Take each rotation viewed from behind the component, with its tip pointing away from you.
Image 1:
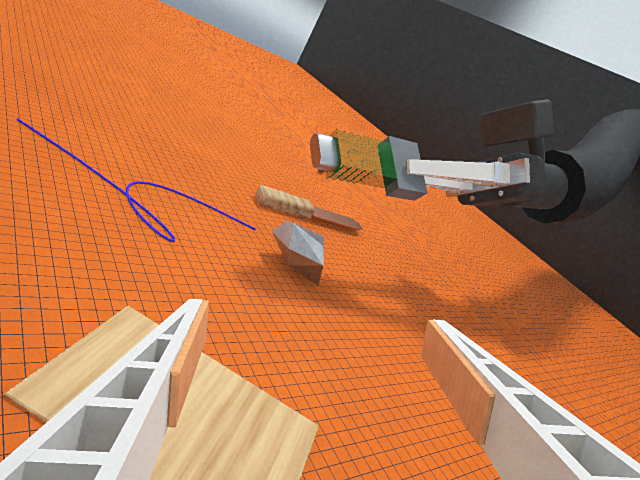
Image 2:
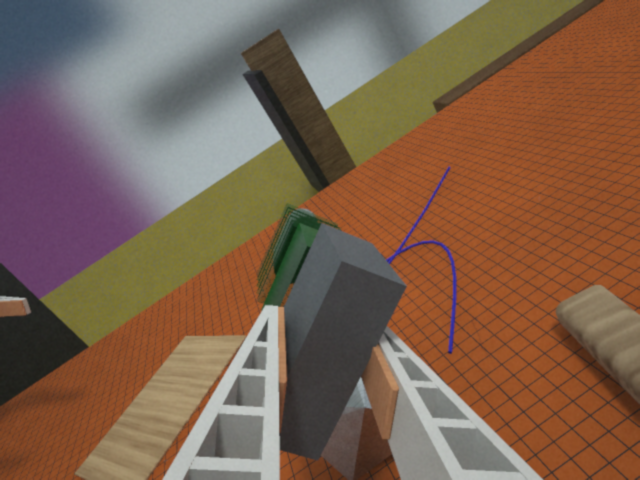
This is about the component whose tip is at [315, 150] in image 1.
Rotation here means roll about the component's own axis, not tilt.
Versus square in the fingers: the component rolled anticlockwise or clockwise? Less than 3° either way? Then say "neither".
Clockwise

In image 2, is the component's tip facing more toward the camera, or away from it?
Away

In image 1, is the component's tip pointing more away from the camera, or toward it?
Toward

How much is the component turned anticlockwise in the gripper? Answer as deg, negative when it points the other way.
-16.5
